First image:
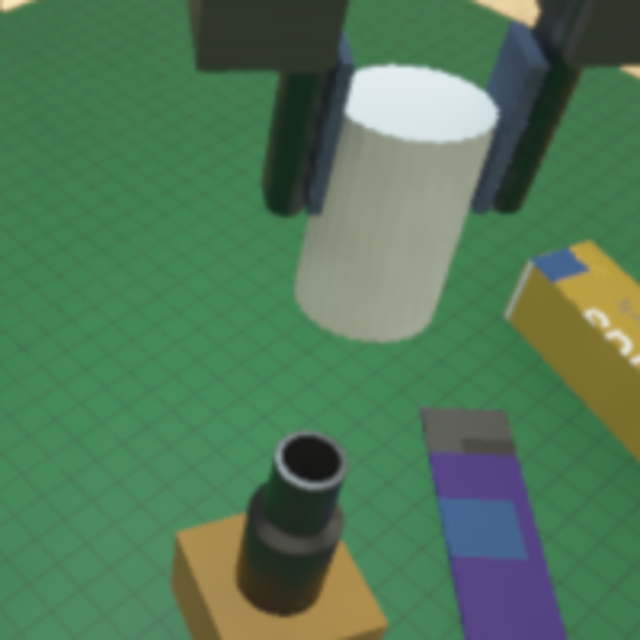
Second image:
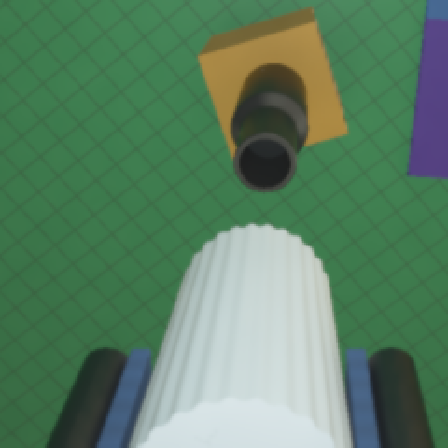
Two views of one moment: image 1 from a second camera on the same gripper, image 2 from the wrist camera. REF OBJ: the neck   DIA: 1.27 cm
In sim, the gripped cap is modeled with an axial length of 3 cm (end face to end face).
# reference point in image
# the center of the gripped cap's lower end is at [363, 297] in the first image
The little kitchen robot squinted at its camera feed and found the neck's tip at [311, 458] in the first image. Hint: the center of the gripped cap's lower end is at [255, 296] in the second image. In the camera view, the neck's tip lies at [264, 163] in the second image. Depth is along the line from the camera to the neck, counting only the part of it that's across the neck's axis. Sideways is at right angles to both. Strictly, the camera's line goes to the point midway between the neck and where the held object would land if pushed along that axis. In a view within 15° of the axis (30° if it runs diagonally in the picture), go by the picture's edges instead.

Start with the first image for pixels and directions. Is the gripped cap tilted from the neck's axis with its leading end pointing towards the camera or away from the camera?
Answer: Towards
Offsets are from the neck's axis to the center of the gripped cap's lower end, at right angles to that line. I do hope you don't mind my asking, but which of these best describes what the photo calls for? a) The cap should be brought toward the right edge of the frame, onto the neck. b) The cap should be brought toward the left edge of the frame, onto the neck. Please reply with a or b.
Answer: b
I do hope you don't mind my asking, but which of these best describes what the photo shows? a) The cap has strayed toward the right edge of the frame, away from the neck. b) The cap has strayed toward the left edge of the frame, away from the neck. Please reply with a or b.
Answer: a
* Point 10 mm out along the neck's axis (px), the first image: [321, 423]
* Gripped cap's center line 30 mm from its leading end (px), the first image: [414, 102]
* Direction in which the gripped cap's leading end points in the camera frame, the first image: [-0.02, 0.73, 0.68]
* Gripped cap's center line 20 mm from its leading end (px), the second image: [245, 416]
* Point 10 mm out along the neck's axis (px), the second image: [261, 188]
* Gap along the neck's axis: 39.0 mm
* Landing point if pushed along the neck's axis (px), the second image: [270, 163]
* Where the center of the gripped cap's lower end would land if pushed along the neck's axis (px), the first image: [317, 458]
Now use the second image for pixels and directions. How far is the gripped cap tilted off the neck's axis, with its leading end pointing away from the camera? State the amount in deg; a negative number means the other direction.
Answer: 7
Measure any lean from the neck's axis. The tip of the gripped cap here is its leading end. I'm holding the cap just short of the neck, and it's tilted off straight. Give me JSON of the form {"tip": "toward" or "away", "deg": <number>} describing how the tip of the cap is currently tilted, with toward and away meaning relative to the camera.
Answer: {"tip": "away", "deg": 7}
